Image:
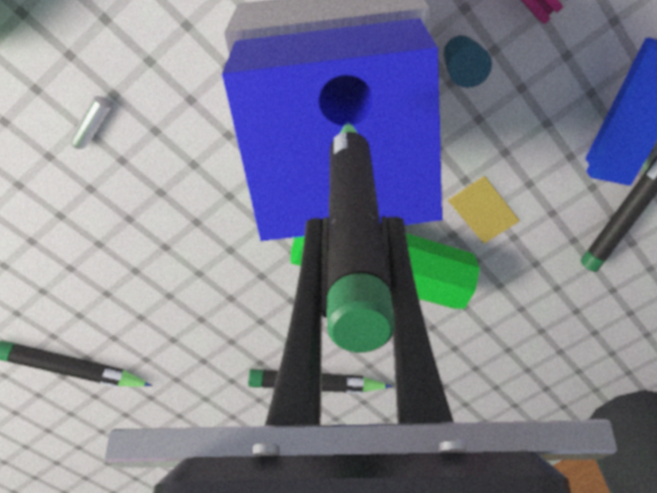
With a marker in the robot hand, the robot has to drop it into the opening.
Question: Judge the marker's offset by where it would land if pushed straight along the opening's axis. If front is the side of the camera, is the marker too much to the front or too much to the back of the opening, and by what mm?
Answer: Too much to the back, 1.1 mm.
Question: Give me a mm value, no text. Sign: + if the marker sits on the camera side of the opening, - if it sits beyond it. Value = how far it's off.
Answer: -1.1
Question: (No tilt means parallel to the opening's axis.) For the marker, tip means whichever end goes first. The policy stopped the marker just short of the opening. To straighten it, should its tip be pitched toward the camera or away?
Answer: Its tip should be pitched toward the camera.
